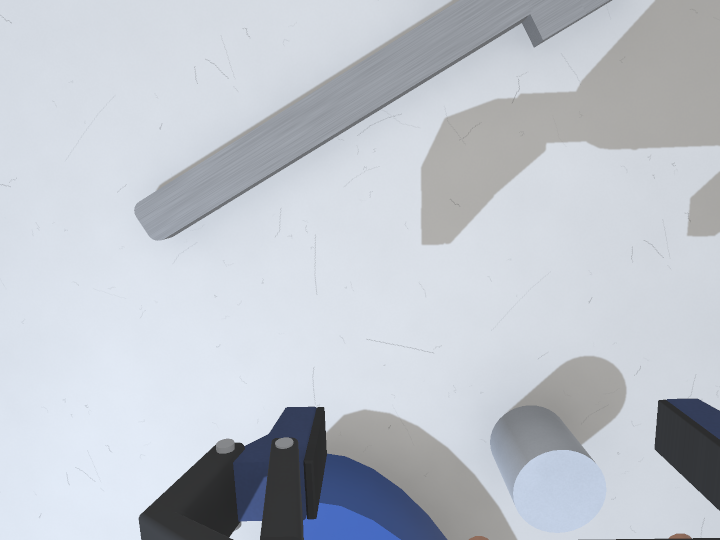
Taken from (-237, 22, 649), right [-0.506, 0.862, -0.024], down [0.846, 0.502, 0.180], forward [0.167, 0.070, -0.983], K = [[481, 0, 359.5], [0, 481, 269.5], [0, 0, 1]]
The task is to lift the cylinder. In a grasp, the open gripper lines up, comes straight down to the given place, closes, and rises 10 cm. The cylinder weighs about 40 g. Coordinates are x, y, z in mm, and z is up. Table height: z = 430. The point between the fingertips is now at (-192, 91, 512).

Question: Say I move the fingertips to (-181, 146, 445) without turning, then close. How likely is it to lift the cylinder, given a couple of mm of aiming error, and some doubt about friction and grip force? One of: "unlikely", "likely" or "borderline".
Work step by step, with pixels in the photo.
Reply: Open fingertips: (433, 432) and (655, 428)
Their height above the table: 15 mm
Way in: clear.
The fingers overlap it by 25 mm from their tips.
Width at the pads: 35 mm
Once gripped, the pads press on it about 15° from head-on.
Weight: about 40 g
Center of mass: (542, 464), 13 mm horizontally from the middle of where it's gripped
The pads can hold that.
Answer: likely

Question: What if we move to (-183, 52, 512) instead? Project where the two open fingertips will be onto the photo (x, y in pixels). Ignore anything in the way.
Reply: (203, 394) and (533, 387)

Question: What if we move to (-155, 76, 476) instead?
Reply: (255, 441) and (512, 436)

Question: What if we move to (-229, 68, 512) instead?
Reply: (320, 292) and (669, 282)

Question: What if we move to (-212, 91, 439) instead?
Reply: (363, 312) and (587, 306)
